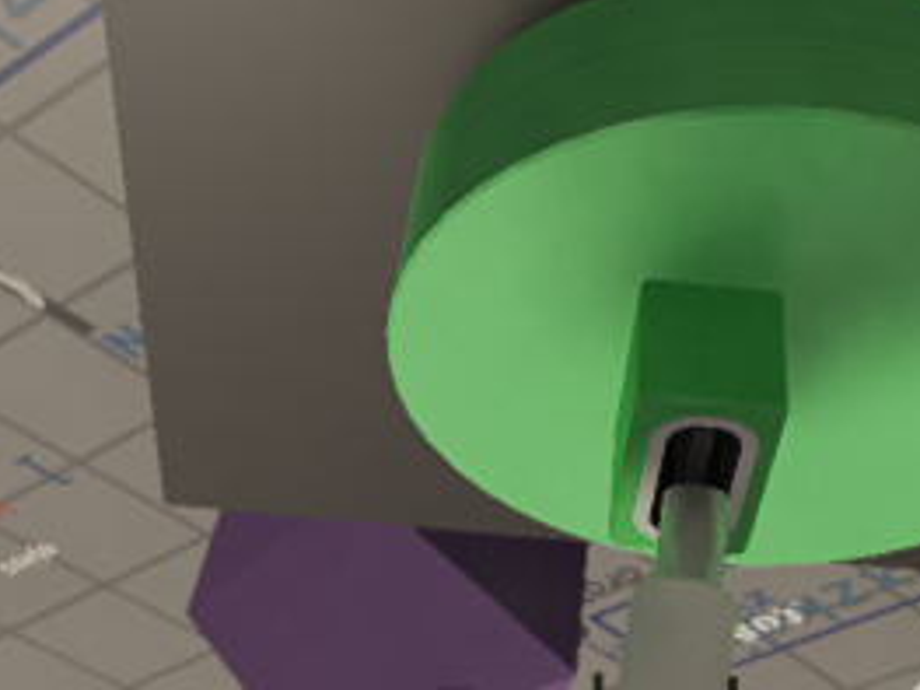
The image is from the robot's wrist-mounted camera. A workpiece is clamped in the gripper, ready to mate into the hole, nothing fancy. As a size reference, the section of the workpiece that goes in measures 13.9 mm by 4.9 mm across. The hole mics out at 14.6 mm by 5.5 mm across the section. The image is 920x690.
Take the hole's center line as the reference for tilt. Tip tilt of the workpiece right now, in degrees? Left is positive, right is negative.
-6°
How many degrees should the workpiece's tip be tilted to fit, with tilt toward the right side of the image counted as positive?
-6°
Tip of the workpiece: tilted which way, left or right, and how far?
6° to the right
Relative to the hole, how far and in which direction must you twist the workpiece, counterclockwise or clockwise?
Twist it 7° clockwise.
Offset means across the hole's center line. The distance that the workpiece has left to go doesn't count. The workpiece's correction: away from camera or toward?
Toward the camera.
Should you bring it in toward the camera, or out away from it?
In toward the camera
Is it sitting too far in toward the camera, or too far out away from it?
Too far out away from it
